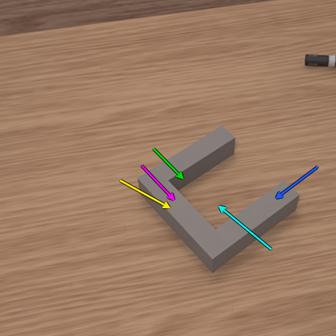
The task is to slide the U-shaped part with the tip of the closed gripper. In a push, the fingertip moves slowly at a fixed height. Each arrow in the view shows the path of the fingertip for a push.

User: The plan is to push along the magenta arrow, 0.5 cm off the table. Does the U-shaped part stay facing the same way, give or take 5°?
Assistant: No
